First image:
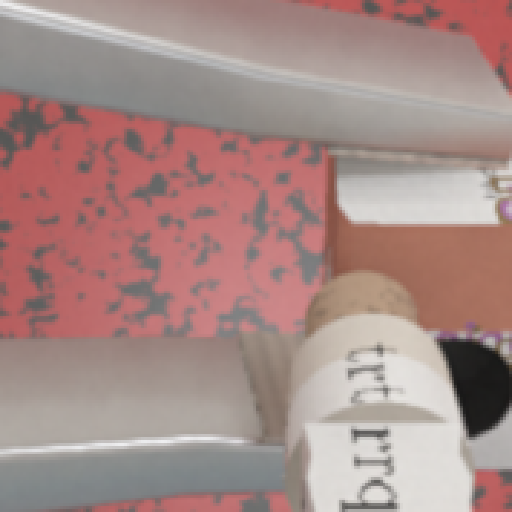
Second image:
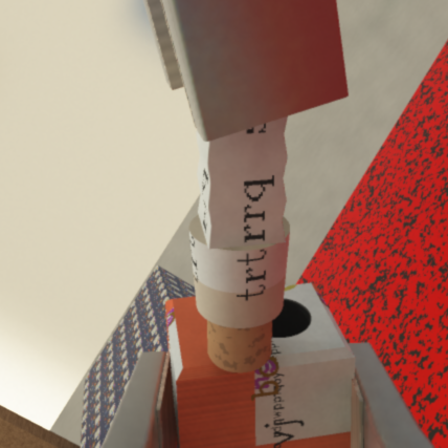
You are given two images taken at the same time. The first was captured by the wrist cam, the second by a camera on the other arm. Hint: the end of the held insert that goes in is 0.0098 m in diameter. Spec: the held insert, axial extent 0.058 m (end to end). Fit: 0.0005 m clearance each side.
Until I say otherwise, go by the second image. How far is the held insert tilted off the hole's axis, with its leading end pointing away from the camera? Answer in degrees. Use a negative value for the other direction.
-1
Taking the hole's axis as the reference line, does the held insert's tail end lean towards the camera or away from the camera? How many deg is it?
away, 1°
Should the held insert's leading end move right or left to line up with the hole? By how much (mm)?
right, 6.2 mm
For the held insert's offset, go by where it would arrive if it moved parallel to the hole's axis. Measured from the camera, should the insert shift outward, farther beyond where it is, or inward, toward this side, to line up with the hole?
Outward
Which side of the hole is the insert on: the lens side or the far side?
the lens side
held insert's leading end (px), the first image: (360, 317)
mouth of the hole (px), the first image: (454, 391)
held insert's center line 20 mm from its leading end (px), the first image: (378, 467)
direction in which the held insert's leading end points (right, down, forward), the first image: [-0.06, -0.42, 0.90]
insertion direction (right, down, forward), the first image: [-0.04, -0.40, 0.91]
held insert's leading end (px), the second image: (239, 352)
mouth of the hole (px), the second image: (278, 316)
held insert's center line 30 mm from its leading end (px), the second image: (239, 170)
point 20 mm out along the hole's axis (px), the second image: (278, 209)
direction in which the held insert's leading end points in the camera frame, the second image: [0.01, 0.95, 0.31]
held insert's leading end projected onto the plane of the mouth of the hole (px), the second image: (239, 356)
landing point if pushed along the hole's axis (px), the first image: (360, 312)
